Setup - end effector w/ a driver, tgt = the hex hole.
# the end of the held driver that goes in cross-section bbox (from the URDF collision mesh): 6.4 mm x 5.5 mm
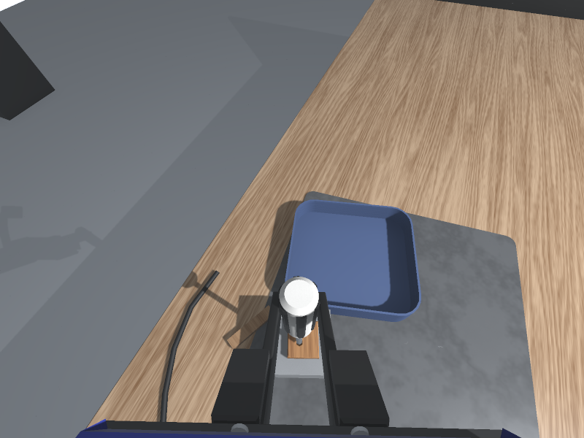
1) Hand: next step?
It's lined up and straight, so slide it straight in.
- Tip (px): (299,341)
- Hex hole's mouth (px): (299,342)
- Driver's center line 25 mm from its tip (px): (299,336)
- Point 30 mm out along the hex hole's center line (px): (299,337)
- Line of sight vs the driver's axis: 9 degrees
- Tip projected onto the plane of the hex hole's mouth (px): (299,342)
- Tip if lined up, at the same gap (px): (299,341)
